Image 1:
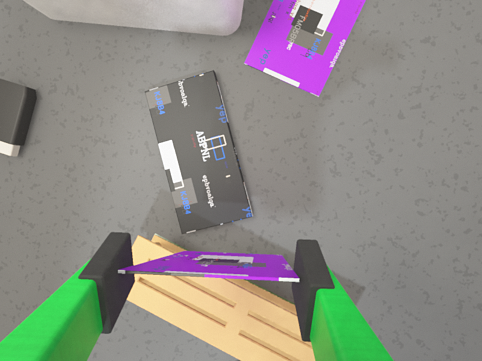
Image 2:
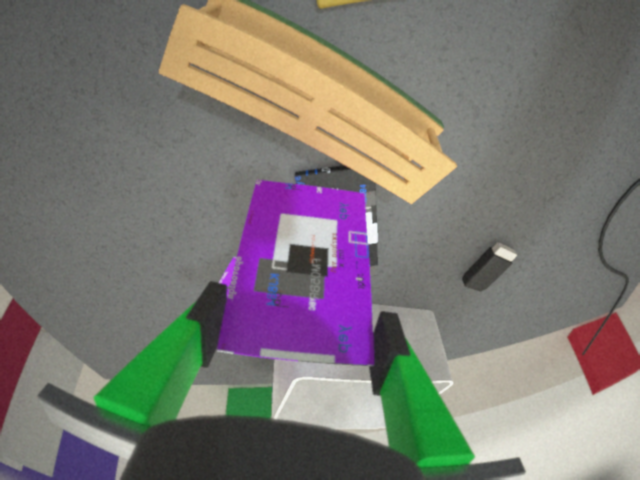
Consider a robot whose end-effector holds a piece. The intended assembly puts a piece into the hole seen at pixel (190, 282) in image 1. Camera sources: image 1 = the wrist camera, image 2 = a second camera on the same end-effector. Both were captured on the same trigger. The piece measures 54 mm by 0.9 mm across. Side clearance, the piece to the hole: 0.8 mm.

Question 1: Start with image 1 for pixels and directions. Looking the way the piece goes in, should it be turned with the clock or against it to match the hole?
With it
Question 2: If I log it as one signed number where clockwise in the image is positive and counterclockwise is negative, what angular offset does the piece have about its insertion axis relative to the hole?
-23.6°
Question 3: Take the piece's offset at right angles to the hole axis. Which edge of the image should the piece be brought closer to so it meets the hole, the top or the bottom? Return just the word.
bottom
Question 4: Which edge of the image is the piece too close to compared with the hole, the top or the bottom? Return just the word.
top
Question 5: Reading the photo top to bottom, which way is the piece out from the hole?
Toward the top
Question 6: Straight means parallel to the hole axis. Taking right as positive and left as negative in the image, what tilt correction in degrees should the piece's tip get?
-2.4°
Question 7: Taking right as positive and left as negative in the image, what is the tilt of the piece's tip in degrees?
2.4°
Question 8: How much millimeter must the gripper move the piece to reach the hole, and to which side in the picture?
24 mm to the left
